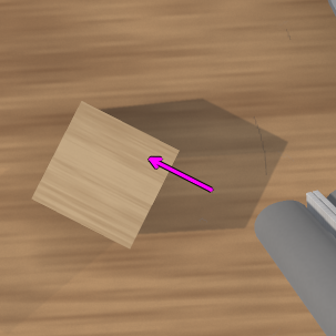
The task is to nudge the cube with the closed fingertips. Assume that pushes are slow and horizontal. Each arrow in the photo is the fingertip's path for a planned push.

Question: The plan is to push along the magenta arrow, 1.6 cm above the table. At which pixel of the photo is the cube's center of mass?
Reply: (104, 173)

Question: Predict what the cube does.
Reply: It slides, and turns counterclockwise by about 15° (seen from above).
